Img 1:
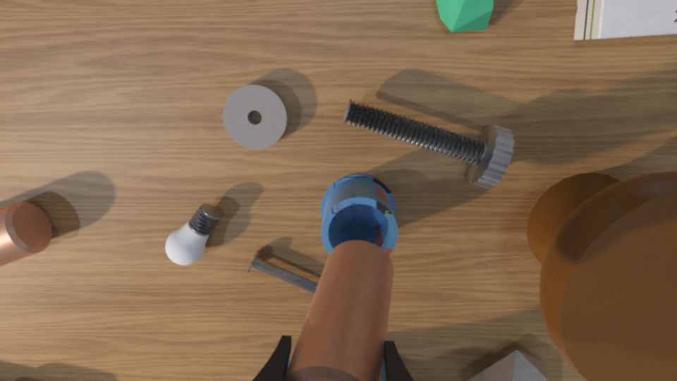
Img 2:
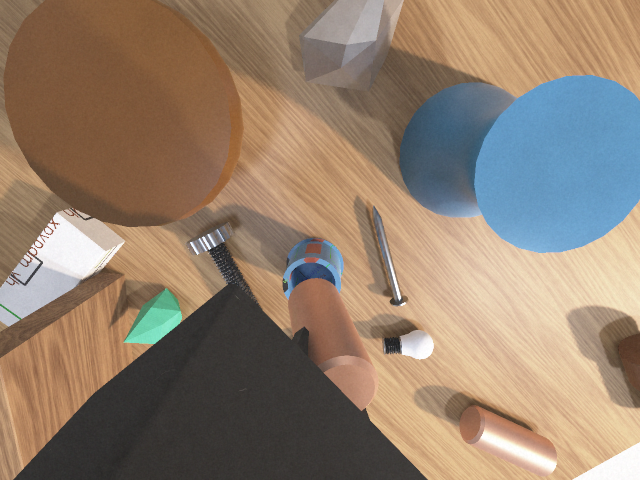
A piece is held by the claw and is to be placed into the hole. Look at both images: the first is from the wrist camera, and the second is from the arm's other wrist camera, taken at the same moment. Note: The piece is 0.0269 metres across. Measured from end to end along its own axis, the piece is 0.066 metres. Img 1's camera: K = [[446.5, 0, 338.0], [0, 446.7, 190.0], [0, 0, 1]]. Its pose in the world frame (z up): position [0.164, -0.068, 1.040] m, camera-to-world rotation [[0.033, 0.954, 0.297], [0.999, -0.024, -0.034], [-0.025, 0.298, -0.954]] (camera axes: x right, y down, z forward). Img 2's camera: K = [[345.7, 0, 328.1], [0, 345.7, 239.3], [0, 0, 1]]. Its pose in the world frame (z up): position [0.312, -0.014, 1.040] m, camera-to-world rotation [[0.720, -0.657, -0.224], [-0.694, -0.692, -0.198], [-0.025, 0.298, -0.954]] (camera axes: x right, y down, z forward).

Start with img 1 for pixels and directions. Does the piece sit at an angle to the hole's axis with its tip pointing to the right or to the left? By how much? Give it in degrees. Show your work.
Tip at (360,266)
50 mm back along its center line: (337,362)
If it were straight, that would be at (364,345)
The difference has a component of 28.1 px to the left
At about 3.38 px/mm, that's 28.1 / 3.38 = 8.3 mm
Its rear end leans asin(8.3 / 50) = 10° that way, so its tip points to the right
Answer: 10° right
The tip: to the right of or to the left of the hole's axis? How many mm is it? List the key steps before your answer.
Tip at (360,266), hole at (359,233)
Gap along the axis ≈ 24.3 mm
Pushed straight in, it lands at (359,241)
Its miss has a component of 0.6 px to the left
Scale that way ≈ 2.23 px/mm
Offset = 0.6 / 2.23 = 0.3 mm
Answer: 0.3 mm left
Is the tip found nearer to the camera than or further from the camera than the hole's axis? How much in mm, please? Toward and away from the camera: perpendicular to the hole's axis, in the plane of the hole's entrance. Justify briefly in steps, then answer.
Img 1: tip at (360,266), hole at (359,233)
Img 2: tip at (313,300), hole at (311,284)
Let g be the gap along the axis, d the offset away from img 1's camera, and s the offset to the right in img 1
s ≈ -0.3 mm
In img 1 it looks 13.0 mm out along the axis: 0.39 g + 0.92 d = 13.0
In img 2 it looks 7.6 mm out along the axis: 0.42 g - 0.74 d - 0.52 s = 7.6
Solving: g = 24.4 mm, d = 3.8 mm
Answer: 3.8 mm further
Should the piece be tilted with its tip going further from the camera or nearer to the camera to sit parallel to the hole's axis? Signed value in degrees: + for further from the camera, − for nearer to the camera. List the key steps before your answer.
Tip at (360,266)
50 mm back along its center line: (337,362)
If it were straight, that would be at (364,345)
The difference has a component of 19.3 px further from the camera
At about 2.86 px/mm, that's 19.3 / 2.86 = 6.7 mm
Its rear end leans asin(6.7 / 50) = 8° that way, so its tip points nearer to the camera
Answer: 8
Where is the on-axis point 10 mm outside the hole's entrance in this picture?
(360,242)
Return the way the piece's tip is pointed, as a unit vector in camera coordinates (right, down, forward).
[0.18, -0.43, 0.89]
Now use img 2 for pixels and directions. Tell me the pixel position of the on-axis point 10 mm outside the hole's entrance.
(310,292)
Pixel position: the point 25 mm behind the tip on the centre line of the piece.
(321,326)
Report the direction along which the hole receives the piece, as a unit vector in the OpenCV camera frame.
[0.03, -0.30, 0.95]
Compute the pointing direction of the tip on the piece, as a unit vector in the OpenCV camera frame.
[-0.19, -0.31, 0.93]
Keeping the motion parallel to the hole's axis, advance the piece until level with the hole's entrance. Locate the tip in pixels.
(316,280)
